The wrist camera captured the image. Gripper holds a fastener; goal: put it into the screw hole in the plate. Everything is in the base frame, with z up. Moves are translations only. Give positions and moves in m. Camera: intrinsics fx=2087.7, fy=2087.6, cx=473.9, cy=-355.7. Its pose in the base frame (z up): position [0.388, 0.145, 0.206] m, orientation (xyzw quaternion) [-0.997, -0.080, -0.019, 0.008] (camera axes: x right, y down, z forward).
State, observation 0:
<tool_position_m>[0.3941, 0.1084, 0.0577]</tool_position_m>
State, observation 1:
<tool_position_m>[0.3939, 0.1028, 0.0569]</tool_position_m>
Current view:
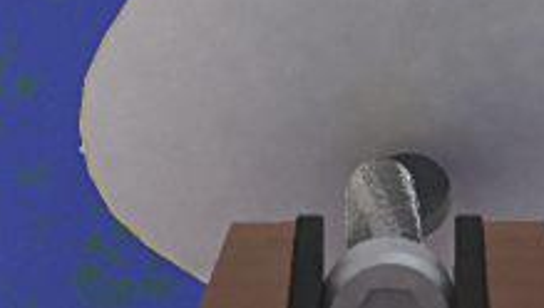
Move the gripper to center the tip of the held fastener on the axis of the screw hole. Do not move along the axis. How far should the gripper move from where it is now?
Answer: [0.0024, -0.0004, 0.0000]
